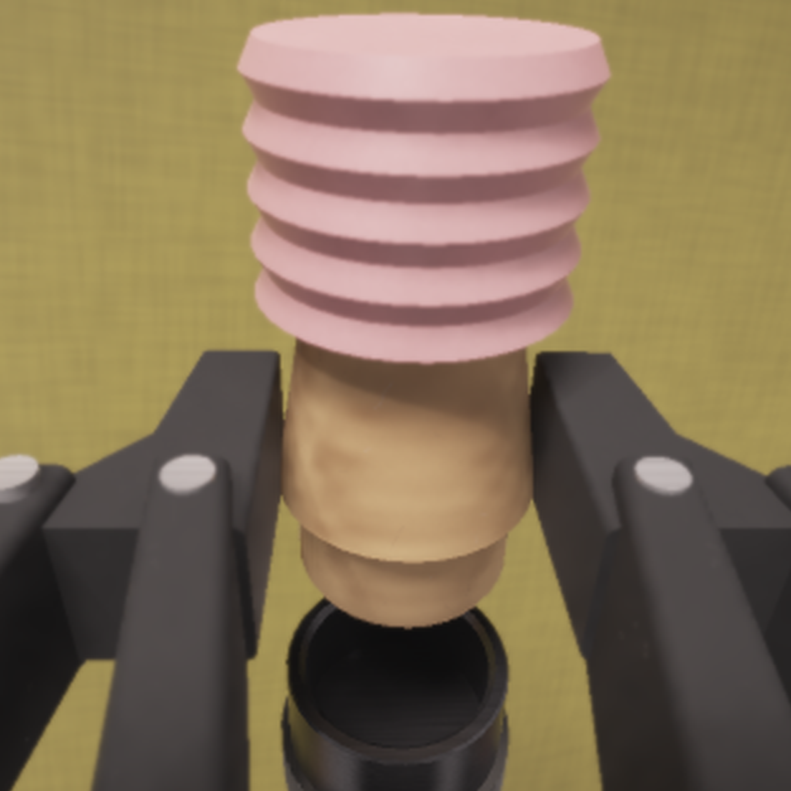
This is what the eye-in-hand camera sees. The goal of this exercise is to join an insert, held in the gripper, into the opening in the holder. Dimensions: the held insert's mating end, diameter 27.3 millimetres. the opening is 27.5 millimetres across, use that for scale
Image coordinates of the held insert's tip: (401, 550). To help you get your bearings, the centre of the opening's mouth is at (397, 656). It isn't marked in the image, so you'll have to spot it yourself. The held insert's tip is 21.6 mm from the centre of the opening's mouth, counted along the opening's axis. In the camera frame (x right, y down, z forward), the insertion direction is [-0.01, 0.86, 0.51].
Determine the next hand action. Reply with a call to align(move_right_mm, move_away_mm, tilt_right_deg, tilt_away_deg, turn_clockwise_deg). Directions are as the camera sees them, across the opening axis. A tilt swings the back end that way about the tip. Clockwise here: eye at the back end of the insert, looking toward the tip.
align(0.0, 0.0, 0, 0, 0)
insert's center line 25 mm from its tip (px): (408, 394)
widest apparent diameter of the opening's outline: 184 px
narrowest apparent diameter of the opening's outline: 155 px
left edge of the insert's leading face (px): (306, 545)
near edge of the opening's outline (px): (393, 742)
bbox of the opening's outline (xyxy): [306, 587, 489, 741]
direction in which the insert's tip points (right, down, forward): [-0.01, 0.86, 0.51]
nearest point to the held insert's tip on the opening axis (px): (401, 550)
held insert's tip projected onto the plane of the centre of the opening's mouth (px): (397, 656)
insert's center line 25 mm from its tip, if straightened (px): (408, 394)
